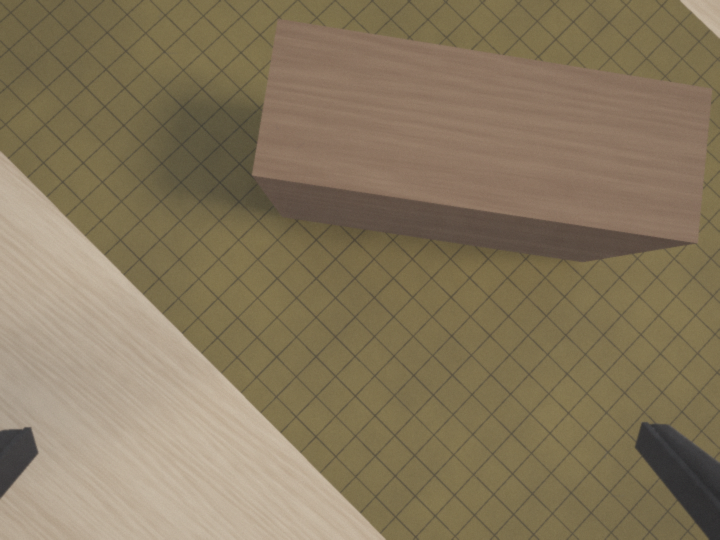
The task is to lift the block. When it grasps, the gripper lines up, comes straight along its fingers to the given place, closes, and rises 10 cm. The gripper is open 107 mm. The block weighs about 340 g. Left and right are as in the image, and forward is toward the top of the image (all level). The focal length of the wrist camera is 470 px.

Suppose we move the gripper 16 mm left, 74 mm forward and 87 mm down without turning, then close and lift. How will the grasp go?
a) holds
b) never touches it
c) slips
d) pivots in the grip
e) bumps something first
e
